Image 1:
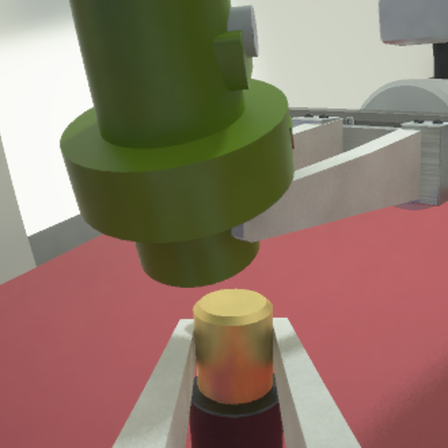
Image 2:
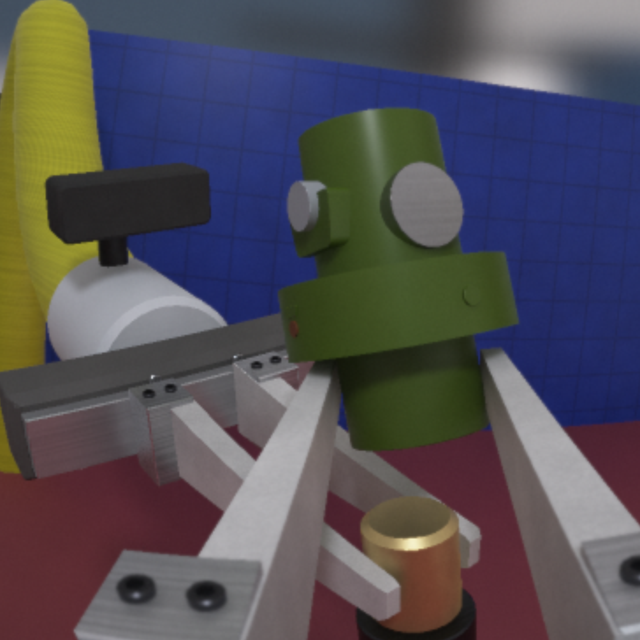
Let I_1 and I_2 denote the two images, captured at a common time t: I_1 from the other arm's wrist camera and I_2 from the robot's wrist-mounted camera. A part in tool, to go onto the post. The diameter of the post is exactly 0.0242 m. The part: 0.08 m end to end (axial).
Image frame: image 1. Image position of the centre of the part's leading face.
[199, 248]

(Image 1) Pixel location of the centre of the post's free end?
[232, 301]

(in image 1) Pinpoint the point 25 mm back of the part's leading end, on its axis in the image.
[183, 172]

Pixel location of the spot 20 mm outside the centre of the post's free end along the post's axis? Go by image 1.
[230, 239]

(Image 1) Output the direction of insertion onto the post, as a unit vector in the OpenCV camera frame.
[0.03, 0.99, 0.12]

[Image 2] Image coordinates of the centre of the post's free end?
[409, 516]

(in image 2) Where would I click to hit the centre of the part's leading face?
[420, 435]

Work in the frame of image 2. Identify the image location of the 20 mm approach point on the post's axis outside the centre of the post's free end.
[404, 447]

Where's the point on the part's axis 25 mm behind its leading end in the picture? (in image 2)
[403, 339]

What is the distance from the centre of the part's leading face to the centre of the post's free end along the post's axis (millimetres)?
18.9

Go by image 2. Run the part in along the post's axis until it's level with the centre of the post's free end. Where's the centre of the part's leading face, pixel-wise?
[424, 498]

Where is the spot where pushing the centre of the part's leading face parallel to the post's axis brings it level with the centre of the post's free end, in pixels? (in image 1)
[202, 307]

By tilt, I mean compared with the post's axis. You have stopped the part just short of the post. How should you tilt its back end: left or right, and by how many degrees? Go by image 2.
Right, 7°

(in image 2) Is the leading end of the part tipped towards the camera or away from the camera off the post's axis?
towards

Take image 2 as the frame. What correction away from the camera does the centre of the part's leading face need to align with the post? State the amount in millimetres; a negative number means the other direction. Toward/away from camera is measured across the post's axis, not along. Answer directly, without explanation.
-8.8

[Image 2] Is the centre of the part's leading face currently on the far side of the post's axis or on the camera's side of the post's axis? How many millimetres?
8.8 mm to the far side
